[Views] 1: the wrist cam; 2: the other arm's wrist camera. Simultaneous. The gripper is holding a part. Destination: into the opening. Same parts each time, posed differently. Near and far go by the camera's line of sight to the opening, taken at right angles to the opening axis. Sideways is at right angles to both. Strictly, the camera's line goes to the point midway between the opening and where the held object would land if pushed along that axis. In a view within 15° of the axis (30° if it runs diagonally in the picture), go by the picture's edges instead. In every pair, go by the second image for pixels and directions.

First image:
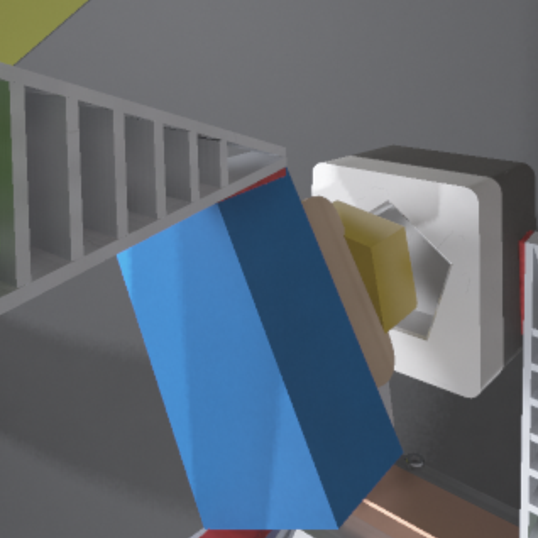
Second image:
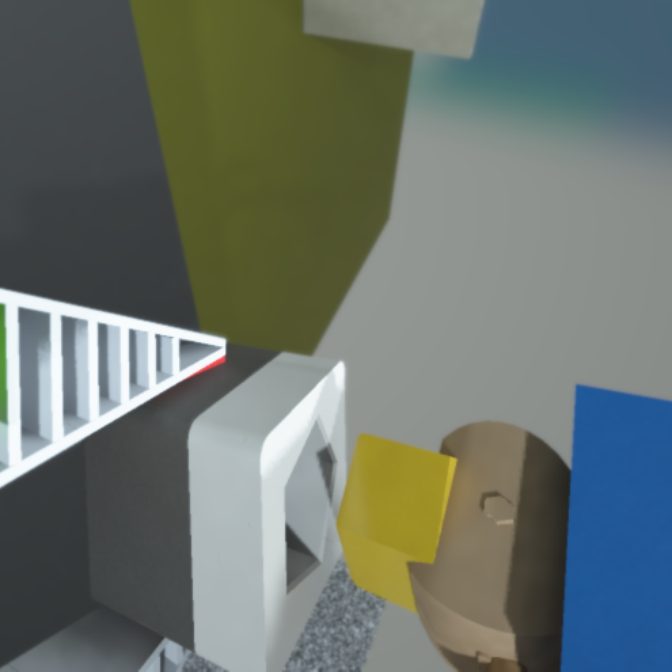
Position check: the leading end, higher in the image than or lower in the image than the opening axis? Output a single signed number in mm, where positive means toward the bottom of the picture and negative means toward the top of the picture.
-3
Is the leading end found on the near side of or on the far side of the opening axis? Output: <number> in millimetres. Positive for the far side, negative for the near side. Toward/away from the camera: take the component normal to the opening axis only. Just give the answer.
3
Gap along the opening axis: 7 mm

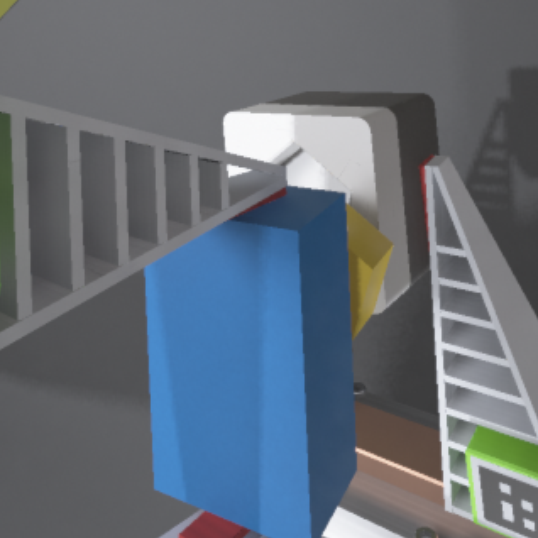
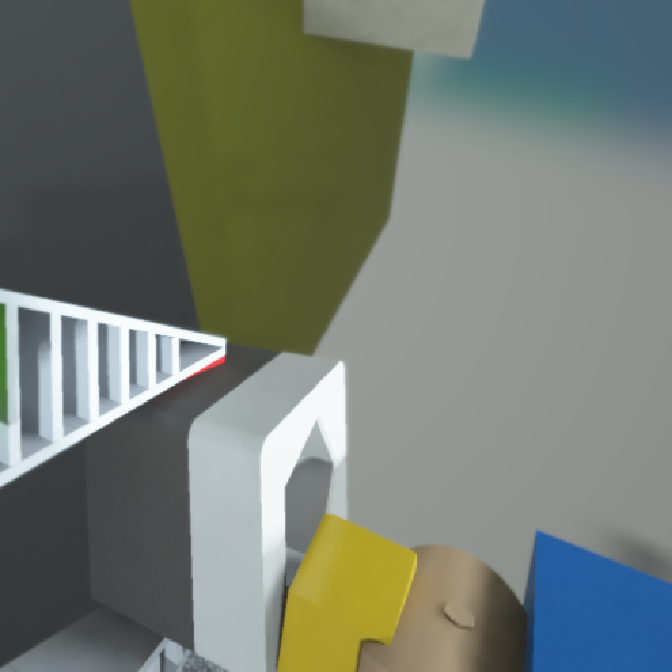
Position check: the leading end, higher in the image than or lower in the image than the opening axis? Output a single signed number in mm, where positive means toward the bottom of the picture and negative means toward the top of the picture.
13
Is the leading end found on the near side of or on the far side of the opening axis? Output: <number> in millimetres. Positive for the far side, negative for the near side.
0
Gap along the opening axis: 2 mm
